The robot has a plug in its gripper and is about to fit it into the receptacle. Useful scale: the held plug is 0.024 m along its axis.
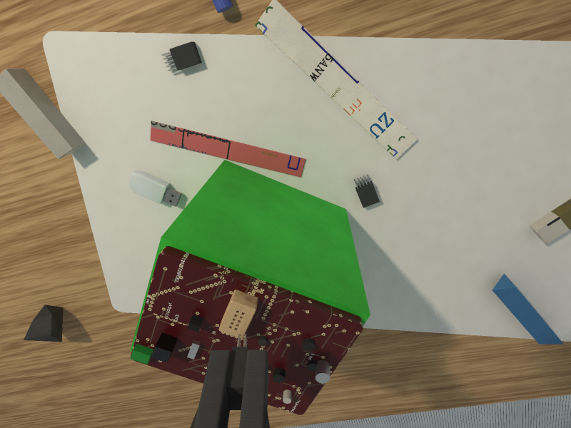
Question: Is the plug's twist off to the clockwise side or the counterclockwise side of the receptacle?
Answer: counterclockwise
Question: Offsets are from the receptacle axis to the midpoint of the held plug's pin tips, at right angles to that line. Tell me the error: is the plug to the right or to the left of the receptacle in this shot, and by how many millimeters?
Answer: To the right, 5.1 millimeters
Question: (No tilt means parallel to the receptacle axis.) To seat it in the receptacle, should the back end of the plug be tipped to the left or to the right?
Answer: left
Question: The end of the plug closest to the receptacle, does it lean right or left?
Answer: It leans left.
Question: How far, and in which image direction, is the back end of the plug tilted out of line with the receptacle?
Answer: 5° to the right
